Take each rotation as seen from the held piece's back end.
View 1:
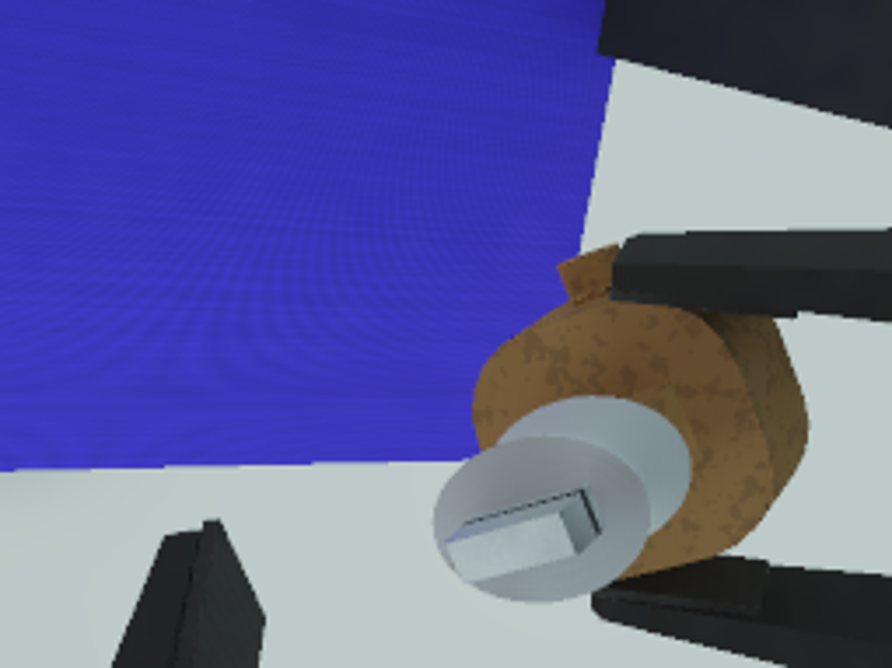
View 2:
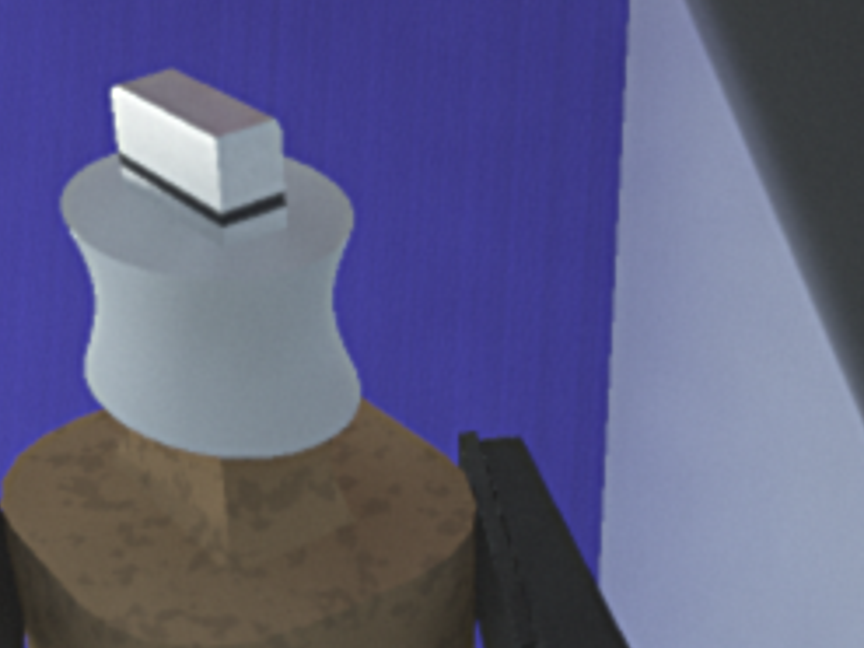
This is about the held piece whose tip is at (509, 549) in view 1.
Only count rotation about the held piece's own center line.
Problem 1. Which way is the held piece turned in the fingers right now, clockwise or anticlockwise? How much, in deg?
27° clockwise

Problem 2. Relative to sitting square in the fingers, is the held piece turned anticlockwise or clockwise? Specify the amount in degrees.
27° clockwise
